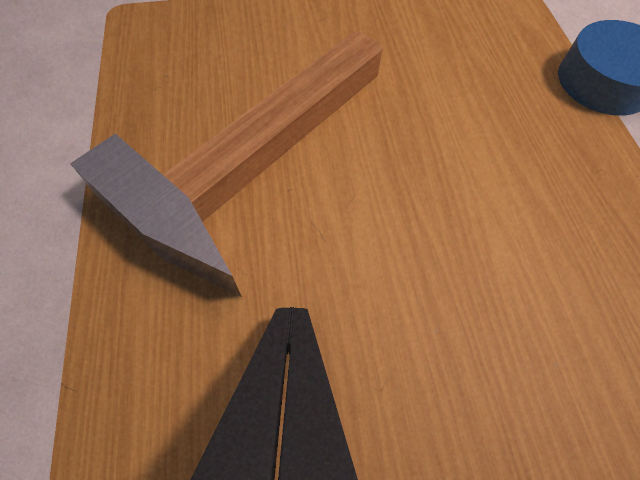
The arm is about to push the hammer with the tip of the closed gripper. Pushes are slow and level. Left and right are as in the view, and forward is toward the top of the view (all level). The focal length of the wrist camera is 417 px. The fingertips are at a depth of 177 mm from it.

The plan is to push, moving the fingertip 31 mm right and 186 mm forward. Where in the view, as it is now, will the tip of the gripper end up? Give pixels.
(349, 28)

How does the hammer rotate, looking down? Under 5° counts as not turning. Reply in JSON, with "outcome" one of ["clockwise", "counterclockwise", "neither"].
{"outcome": "counterclockwise"}
